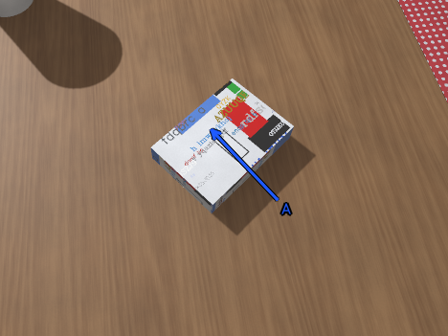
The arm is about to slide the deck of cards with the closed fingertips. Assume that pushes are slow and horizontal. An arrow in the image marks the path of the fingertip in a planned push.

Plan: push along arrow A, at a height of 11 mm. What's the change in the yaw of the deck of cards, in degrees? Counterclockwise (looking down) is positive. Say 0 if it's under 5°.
0
